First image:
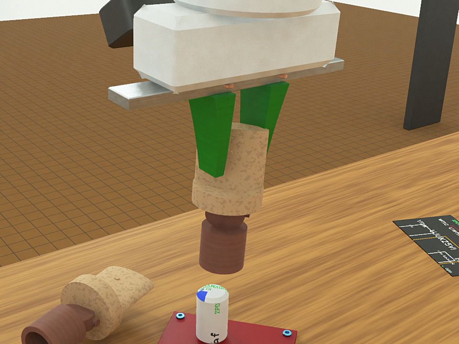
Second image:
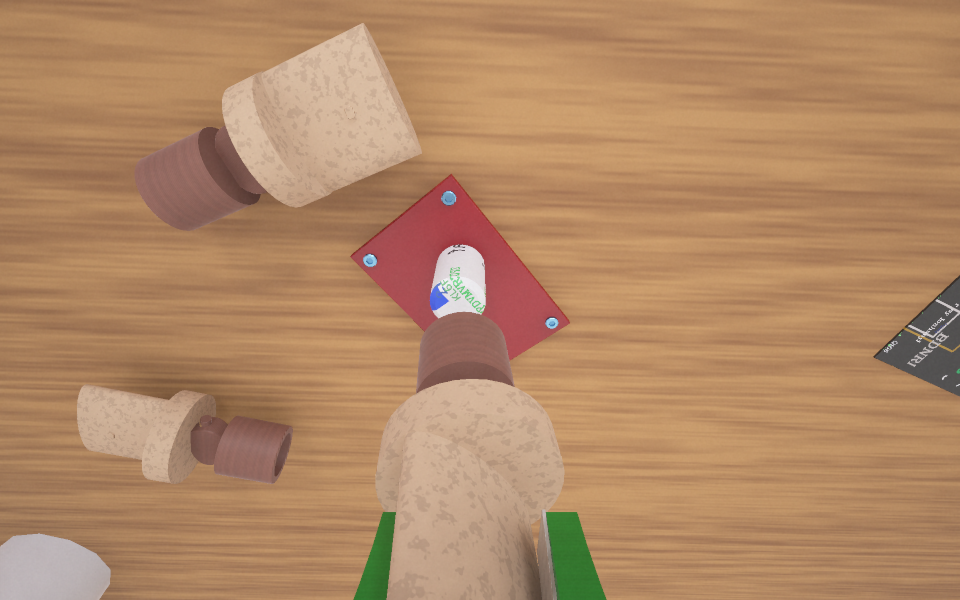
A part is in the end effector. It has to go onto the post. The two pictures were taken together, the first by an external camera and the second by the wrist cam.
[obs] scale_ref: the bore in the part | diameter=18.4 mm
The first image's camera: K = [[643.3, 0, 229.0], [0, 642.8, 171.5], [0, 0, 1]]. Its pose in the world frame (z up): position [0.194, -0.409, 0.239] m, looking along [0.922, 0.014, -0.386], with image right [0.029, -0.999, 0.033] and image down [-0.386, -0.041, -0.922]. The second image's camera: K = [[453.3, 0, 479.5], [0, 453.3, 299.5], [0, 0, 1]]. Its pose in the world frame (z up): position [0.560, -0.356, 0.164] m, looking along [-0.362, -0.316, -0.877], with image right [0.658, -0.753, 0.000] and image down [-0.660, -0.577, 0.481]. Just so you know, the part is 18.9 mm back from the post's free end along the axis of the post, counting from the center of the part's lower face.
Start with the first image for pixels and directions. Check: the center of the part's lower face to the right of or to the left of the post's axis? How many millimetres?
4.3 mm right

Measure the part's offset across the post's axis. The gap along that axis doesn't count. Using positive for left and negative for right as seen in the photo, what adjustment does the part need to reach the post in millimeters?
+4.3 mm

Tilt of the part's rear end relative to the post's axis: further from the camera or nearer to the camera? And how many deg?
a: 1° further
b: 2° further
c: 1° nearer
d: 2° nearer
b

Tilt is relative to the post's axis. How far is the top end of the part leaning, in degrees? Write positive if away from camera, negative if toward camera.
+2°

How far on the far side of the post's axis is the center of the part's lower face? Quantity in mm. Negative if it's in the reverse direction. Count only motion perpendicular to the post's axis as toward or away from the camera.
-1.4

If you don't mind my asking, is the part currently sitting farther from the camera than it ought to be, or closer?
closer

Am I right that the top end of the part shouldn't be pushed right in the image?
Yes

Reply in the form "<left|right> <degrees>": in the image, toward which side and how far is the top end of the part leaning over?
right 3
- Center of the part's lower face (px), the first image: (221, 263)
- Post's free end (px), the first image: (212, 291)
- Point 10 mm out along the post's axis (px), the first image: (213, 275)
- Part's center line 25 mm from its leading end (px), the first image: (224, 222)
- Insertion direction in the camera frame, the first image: [-0.03, 0.92, 0.39]
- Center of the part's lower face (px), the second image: (463, 348)
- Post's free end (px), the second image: (457, 304)
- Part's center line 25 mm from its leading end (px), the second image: (466, 407)
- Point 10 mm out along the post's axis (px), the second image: (456, 320)
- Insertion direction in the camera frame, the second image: [0.00, -0.48, 0.88]
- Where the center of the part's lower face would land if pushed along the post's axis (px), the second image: (465, 314)
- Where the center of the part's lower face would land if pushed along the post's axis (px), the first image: (220, 292)
